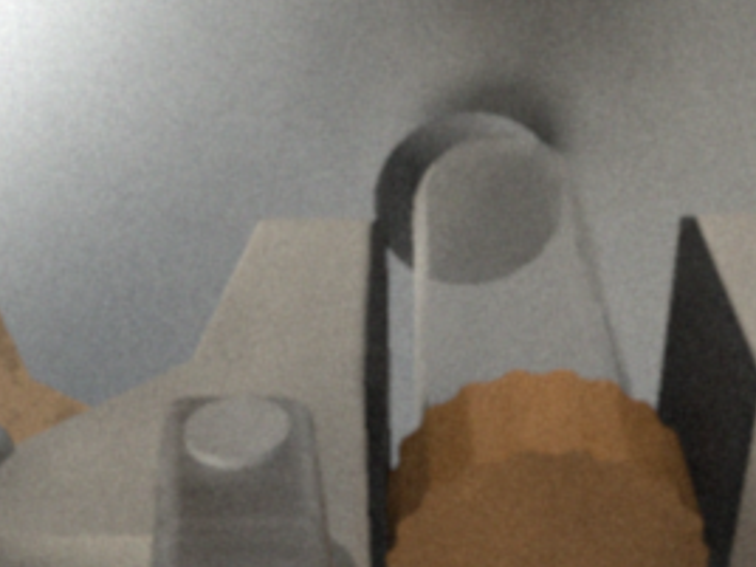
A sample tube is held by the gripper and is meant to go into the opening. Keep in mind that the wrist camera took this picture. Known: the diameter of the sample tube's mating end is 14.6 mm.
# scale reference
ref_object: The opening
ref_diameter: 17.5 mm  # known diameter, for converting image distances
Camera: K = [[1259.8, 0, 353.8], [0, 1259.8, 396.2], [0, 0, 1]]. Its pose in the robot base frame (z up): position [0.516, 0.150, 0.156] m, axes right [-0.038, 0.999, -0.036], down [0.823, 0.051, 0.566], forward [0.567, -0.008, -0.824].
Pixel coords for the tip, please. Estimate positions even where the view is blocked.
x=497, y=208
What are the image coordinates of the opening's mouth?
x=468, y=202
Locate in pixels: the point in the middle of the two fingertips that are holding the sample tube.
x=524, y=378
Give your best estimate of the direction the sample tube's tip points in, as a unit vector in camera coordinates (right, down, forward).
[0.04, -0.57, 0.82]
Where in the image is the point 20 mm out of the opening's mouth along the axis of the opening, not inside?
x=477, y=313
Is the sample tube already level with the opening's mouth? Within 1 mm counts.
No
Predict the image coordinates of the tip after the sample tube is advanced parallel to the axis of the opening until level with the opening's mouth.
x=493, y=177
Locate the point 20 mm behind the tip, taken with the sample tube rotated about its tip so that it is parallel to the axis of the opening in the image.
x=513, y=327
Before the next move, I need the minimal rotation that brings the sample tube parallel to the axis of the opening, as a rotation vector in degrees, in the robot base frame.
[0, 0, 0]
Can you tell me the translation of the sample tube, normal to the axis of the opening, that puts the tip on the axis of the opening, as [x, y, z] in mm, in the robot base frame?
[2.6, -2.1, 0.0]
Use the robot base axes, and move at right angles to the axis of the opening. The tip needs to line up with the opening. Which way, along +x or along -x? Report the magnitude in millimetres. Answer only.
2.6 mm +x
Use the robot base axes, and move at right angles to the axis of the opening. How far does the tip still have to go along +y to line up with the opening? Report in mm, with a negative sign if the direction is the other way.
-2.1
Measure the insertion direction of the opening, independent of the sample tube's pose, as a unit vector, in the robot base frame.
[0.00, 0.00, -1.00]
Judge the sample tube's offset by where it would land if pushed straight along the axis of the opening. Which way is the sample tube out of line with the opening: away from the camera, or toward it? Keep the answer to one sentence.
It is out of line toward the camera.
